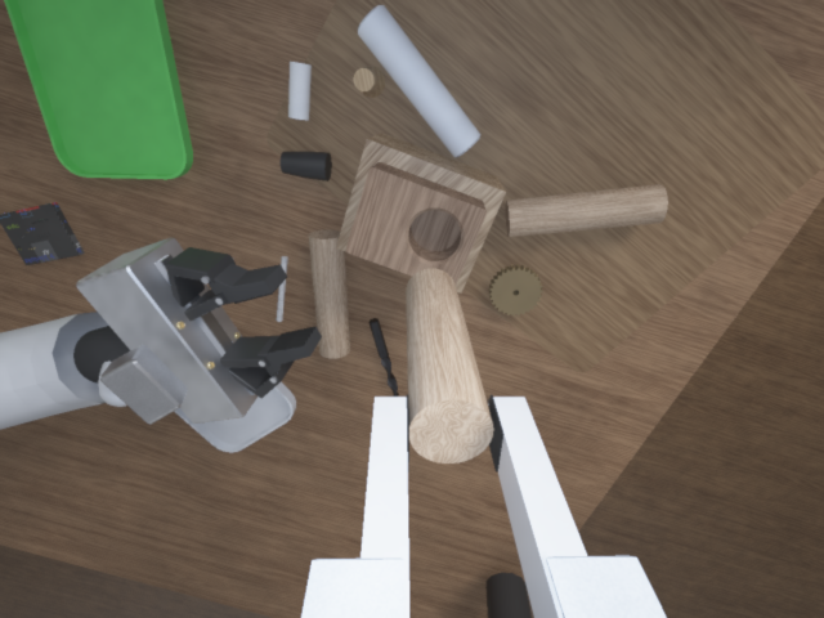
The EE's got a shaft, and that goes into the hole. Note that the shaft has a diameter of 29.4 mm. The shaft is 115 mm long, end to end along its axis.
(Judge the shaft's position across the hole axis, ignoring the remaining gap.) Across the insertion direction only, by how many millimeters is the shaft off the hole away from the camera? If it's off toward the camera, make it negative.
+21.8 mm
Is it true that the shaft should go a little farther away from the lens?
No
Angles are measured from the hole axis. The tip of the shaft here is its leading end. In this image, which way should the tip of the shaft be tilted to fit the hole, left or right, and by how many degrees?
Right, 6 degrees
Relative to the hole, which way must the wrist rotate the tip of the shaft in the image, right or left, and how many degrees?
Right, 6 degrees
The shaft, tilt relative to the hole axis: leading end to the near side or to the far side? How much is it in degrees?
Near side, 1 degree
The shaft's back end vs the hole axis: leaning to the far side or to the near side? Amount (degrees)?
Far side, 1 degree
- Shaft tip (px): [430, 291]
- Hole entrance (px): [434, 237]
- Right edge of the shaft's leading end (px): [455, 293]
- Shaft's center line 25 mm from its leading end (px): [433, 311]
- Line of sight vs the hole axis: 16 degrees
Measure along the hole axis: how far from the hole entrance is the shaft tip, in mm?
Unclear at this size: probably 26 to 55 mm. A closer look would help.
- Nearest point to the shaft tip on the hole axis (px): [431, 256]
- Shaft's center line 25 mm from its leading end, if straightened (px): [428, 310]
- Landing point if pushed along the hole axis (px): [433, 269]
